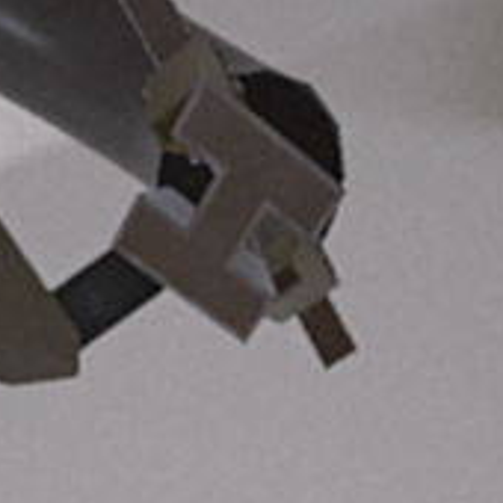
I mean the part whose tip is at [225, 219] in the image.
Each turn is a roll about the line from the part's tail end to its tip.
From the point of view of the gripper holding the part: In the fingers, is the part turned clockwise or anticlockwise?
clockwise
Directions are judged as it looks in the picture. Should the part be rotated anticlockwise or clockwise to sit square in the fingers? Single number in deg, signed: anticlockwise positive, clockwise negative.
-22.6
